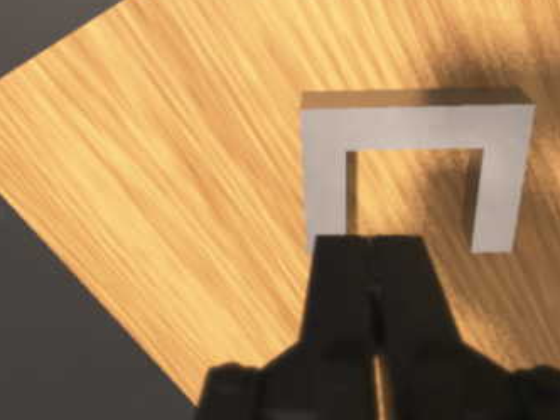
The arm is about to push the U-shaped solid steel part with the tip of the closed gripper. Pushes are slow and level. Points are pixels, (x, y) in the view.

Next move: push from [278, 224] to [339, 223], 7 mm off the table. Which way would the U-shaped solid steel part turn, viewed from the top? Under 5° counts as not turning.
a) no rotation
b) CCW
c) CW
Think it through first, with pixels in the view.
In the view, it goes mostly right.
The center of mass is at [409, 158]. Projected to the push's height, it's at [408, 153].
The push's line passes below the center of mass.
Pushing right, below the center of mass, turns it counterclockwise.
Answer: b
